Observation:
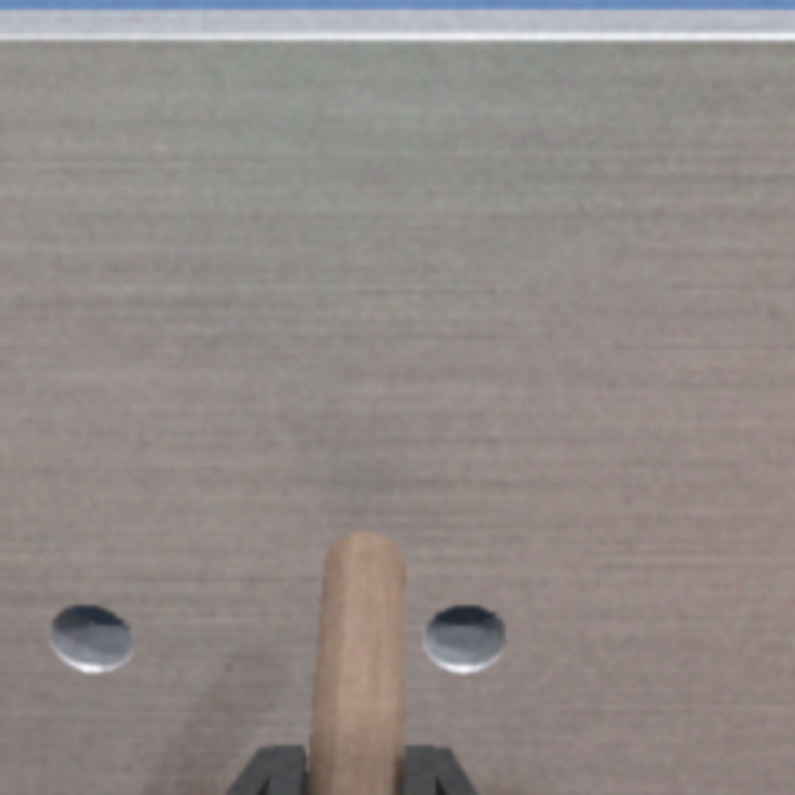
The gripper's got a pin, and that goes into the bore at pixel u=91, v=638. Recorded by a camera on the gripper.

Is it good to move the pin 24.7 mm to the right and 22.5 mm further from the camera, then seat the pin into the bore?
No. That move goes the wrong way. Shift the pin 24.7 mm to the left and 22.5 mm further from the camera. Then guide it straight in.
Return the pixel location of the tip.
(364, 565)
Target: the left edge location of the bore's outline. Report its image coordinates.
(49, 631)
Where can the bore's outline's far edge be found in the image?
(88, 668)
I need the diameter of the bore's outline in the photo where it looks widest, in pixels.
84
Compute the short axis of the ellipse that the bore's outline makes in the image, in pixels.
60
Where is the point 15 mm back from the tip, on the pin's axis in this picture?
(360, 674)
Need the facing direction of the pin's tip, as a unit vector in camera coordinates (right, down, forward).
[0.00, -0.66, 0.75]
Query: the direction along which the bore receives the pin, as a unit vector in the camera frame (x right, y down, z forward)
[0.00, -0.66, 0.75]
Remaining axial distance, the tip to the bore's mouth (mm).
8.6 mm
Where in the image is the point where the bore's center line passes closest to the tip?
(74, 693)
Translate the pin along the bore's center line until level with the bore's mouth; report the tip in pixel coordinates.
(367, 512)
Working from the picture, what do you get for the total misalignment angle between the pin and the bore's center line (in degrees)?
0
